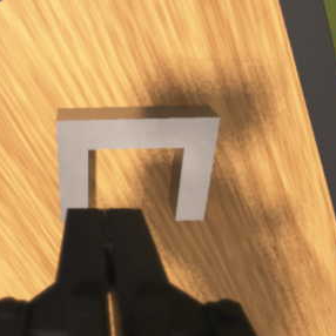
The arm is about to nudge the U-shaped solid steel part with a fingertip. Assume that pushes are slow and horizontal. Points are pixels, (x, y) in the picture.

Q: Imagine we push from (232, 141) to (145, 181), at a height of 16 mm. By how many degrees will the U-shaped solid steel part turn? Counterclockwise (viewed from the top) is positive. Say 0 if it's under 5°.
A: -15
